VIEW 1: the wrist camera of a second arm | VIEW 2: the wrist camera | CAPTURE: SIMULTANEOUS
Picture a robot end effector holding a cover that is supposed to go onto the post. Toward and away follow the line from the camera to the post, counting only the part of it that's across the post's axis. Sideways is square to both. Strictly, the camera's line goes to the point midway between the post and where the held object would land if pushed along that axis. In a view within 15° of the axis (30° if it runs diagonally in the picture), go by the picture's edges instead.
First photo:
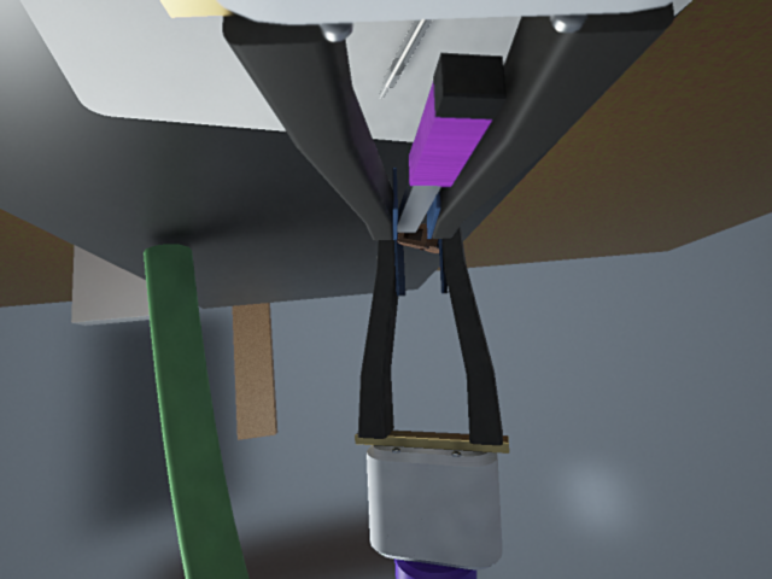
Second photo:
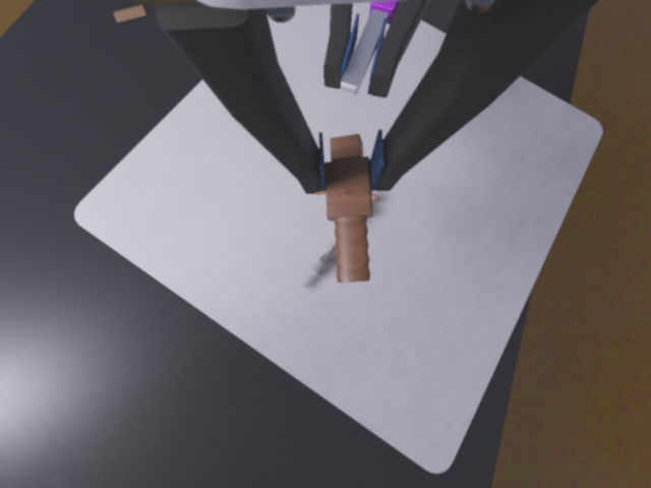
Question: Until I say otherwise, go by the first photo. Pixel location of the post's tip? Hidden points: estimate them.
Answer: (404, 226)

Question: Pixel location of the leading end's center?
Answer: (413, 233)

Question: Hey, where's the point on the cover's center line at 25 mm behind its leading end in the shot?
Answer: (422, 239)

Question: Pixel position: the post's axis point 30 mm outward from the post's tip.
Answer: (396, 244)

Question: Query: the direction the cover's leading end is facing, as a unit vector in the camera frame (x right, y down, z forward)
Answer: [-0.28, -0.01, -0.96]

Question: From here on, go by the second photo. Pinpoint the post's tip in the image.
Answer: (348, 90)

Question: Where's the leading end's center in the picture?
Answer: (346, 140)

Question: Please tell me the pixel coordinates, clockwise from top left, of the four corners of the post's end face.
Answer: (342, 85), (354, 89), (354, 94), (342, 90)

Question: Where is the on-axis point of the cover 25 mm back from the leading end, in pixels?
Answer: (348, 185)

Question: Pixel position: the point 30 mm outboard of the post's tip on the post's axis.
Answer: (329, 134)

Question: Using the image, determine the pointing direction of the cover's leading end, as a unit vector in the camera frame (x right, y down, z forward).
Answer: [-0.04, -0.99, 0.14]

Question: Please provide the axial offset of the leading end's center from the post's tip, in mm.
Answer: 26.9

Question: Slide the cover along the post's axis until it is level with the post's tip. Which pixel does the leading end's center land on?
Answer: (362, 101)

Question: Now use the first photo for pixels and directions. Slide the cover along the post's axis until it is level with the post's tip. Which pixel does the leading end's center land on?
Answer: (422, 216)

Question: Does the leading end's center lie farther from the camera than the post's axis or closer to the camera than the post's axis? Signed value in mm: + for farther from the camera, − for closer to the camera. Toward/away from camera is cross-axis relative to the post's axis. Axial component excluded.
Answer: +8.6

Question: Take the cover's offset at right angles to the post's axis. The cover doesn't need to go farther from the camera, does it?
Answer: No, it doesn't.

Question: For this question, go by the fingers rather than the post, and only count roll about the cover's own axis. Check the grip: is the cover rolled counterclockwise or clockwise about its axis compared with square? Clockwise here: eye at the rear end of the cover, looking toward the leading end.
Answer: counterclockwise

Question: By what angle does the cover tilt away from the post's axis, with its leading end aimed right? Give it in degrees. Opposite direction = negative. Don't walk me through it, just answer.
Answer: -16

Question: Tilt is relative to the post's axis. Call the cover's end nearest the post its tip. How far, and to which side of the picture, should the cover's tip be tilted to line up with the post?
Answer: 16° to the right

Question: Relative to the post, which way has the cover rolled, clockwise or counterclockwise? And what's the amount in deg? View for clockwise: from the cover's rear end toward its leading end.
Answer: 14 deg counterclockwise

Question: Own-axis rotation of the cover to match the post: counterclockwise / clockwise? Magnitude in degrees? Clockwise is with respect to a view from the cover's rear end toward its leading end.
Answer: 14 deg clockwise

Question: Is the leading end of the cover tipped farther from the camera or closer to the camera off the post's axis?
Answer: closer

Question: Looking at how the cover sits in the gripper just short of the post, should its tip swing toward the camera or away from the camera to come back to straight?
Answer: Its tip should swing 18° away from the camera.

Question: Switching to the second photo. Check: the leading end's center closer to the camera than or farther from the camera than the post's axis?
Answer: farther
